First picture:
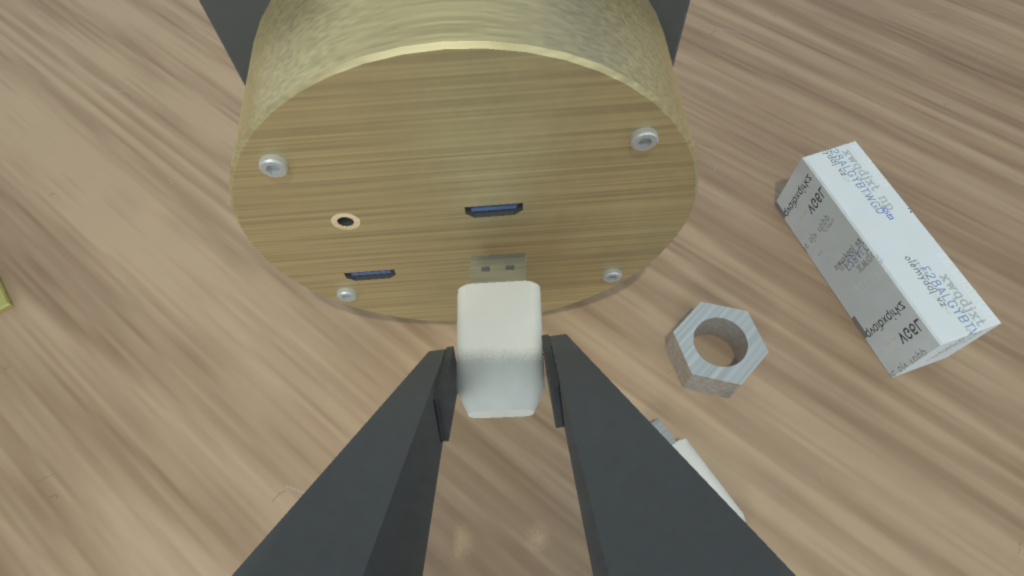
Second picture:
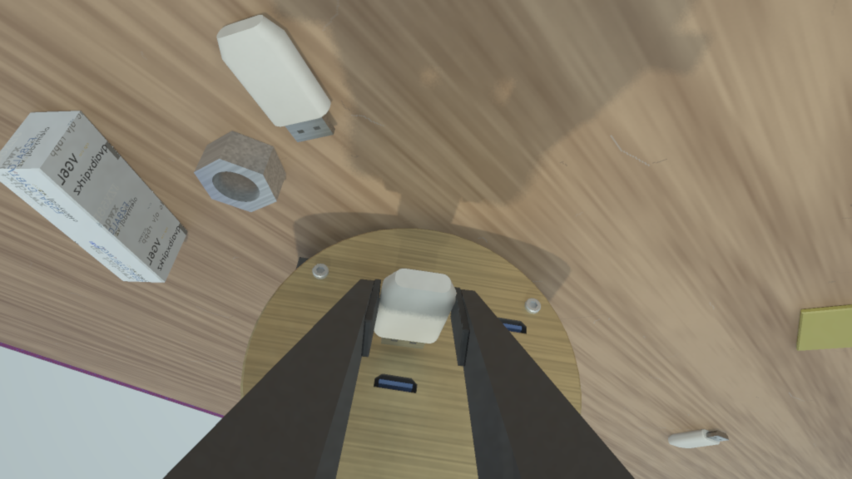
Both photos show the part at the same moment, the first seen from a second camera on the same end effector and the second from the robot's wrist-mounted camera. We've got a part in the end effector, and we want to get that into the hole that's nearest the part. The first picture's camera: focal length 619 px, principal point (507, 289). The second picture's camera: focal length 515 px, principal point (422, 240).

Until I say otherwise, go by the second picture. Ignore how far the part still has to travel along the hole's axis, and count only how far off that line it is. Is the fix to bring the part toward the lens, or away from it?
Toward the lens, 13 mm.
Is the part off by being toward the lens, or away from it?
Away from the lens, 13 mm.
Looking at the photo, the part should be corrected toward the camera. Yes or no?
Yes
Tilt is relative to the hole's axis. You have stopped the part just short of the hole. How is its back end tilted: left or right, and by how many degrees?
Right, 2°
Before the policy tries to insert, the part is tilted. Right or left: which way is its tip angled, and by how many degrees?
Left, 2 degrees
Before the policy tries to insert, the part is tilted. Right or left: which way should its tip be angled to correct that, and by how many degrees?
Right, 2 degrees
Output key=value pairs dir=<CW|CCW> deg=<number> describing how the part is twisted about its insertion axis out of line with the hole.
dir=CCW deg=3
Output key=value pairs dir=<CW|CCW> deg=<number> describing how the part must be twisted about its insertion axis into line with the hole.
dir=CW deg=3
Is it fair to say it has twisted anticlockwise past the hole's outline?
Yes
